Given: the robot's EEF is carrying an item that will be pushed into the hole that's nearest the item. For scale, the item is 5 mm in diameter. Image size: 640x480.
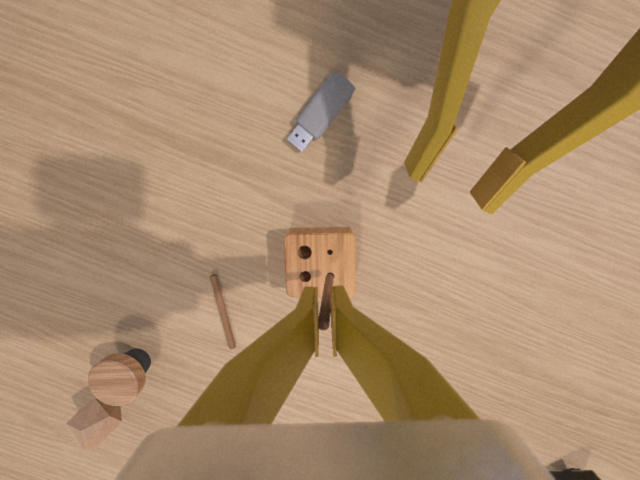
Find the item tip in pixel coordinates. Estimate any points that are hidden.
[329, 277]

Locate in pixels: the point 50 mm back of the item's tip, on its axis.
[324, 317]

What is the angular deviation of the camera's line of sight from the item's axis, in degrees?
20°

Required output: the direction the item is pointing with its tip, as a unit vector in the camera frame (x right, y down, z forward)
[0.08, -0.22, 0.97]

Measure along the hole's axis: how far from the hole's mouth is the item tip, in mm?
10.2 mm

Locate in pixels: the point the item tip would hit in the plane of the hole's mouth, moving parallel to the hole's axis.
[329, 272]

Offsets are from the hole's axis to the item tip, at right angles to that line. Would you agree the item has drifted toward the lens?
Yes

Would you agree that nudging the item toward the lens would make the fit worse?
Yes

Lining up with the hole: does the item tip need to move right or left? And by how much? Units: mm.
right, 0.4 mm

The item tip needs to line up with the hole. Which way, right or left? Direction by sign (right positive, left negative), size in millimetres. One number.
+0.4

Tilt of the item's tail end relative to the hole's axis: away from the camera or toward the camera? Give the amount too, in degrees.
away, 1°

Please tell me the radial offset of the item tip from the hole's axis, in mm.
2.7 mm
